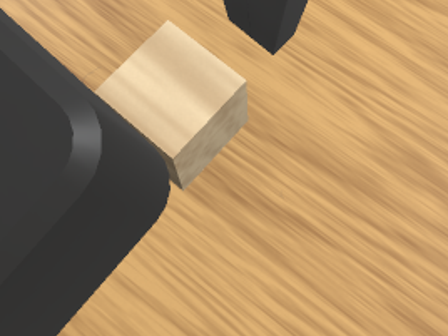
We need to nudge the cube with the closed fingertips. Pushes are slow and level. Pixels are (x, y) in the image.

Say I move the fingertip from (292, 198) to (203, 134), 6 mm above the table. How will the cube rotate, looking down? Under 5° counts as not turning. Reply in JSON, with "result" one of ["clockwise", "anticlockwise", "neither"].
{"result": "neither"}
